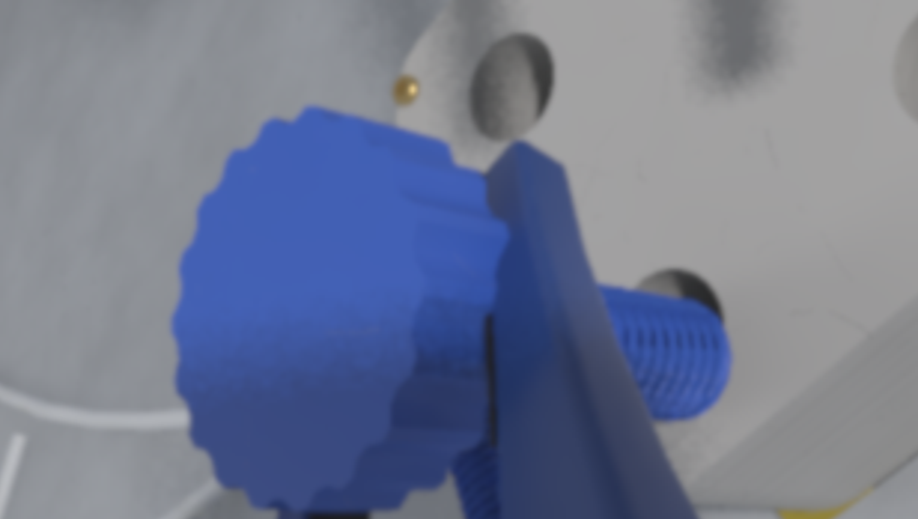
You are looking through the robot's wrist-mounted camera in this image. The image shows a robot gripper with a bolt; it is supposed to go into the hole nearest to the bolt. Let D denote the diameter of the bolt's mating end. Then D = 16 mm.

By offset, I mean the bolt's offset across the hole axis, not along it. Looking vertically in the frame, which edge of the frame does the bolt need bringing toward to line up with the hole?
The top edge
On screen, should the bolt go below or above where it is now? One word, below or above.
above
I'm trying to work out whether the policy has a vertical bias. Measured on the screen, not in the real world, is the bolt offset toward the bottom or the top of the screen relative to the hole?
Bottom
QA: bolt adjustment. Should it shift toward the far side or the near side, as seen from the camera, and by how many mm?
Far side, 3.3 mm
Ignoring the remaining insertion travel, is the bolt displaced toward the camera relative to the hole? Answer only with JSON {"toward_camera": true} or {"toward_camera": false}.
{"toward_camera": true}
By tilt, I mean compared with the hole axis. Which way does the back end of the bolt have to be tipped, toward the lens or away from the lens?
Toward the lens
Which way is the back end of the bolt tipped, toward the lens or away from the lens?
Away from the lens
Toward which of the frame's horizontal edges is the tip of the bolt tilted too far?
Toward the top edge
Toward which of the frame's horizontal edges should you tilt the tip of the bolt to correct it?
Toward the bottom edge
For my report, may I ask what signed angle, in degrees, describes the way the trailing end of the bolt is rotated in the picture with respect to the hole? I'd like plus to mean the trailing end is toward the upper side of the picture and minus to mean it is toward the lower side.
-2°
